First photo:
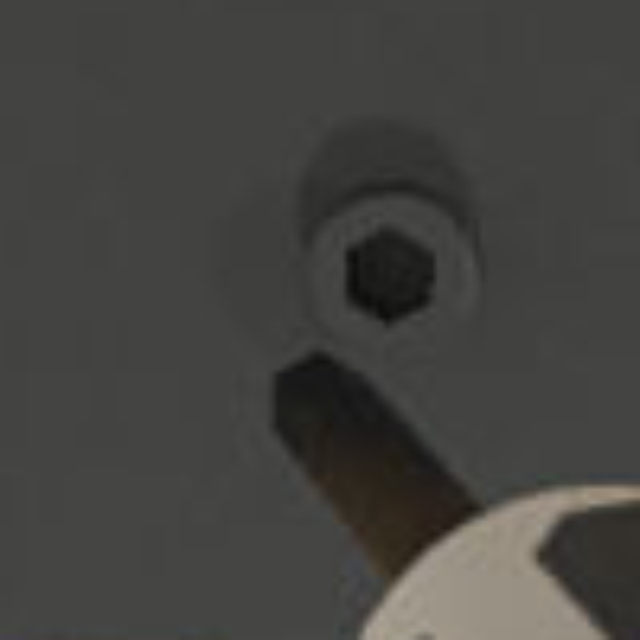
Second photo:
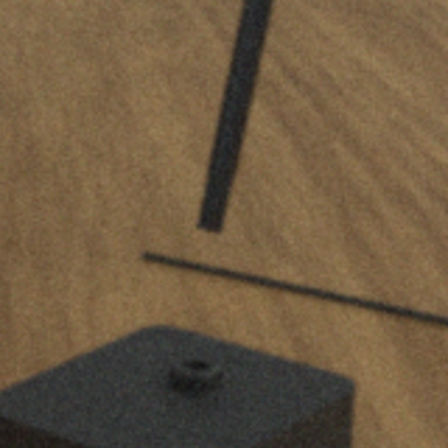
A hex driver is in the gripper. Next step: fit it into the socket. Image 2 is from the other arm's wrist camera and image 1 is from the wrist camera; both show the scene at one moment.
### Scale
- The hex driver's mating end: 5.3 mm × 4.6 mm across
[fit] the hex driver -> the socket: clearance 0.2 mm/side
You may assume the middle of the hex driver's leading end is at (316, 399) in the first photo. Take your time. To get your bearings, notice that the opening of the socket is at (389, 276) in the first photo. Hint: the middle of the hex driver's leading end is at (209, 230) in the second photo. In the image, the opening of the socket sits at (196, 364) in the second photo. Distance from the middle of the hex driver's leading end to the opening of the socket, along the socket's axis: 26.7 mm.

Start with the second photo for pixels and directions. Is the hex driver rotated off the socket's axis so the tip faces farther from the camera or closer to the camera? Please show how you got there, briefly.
If it were straight, the hex driver would be seen about 72° from end-on
It's seen about 84° from end-on
Its back end leans 84 - 72 = 12° farther from the camera, so its tip points closer to the camera
Answer: Closer

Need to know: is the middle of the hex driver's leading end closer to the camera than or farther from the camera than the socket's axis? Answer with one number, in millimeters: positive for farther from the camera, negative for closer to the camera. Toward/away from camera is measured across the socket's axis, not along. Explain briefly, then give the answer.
Tip at (209, 230), socket at (196, 364)
Gap along the axis ≈ 26.7 mm
Pushed straight in, it lands at (204, 370)
Its miss has a component of 5.2 px closer to the camera
Scale that way ≈ 2.06 px/mm
Offset = 5.2 / 2.06 = 2.5 mm
Answer: -2.5

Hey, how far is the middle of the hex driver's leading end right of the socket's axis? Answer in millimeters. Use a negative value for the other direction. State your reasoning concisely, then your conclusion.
Tip at (209, 230), socket at (196, 364)
Gap along the axis ≈ 26.7 mm
Pushed straight in, it lands at (204, 370)
Its miss has a component of 8.3 px right
Scale that way ≈ 5.47 px/mm
Offset = 8.3 / 5.47 = 1.5 mm
Answer: 1.5

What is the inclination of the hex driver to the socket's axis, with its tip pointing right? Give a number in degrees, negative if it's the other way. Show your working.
Tip at (209, 230)
30 mm back along its center line: (244, 64)
If it were straight, that would be at (214, 64)
The difference has a component of 30.5 px right
At about 5.74 px/mm, that's 30.5 / 5.74 = 5.3 mm
Its back end leans asin(5.3 / 30) = 10° that way, so its tip points left
Answer: -10
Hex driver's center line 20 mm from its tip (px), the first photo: (384, 482)
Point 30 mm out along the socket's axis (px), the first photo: (333, 357)
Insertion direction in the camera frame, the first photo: [-0.08, -0.12, 0.99]
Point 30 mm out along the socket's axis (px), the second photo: (201, 208)
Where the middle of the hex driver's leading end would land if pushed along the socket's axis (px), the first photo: (367, 322)
